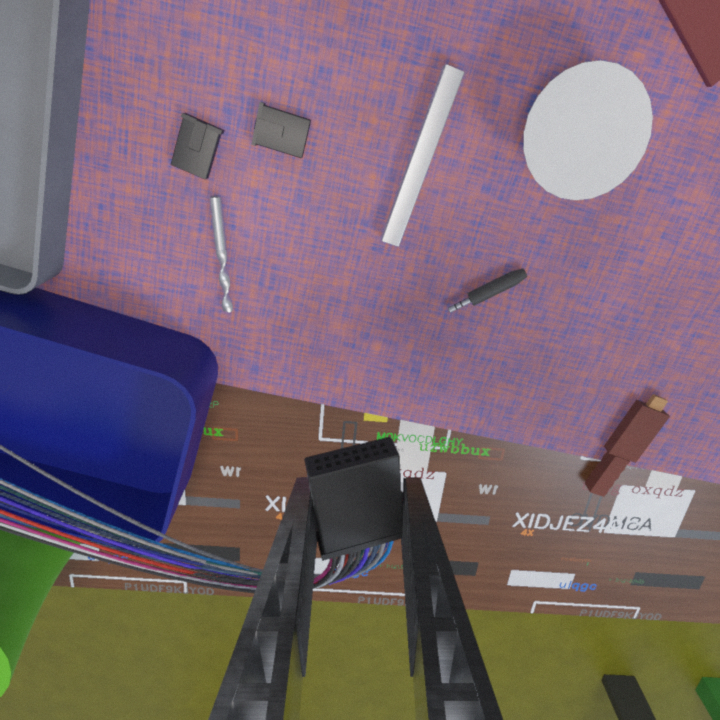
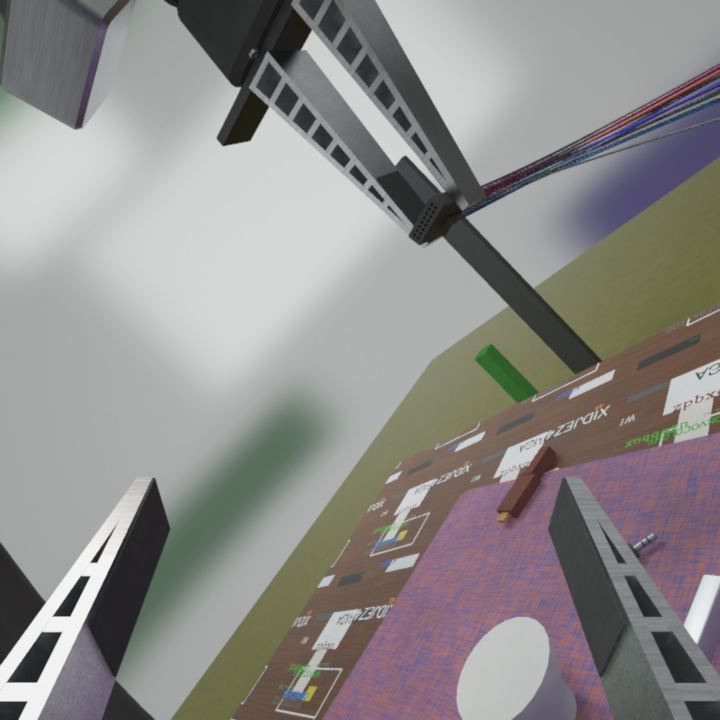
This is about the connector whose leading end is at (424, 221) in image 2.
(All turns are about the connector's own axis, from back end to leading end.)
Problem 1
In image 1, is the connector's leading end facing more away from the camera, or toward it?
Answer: Toward
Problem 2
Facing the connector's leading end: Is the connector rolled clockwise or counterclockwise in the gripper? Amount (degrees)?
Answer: Counterclockwise, 15°
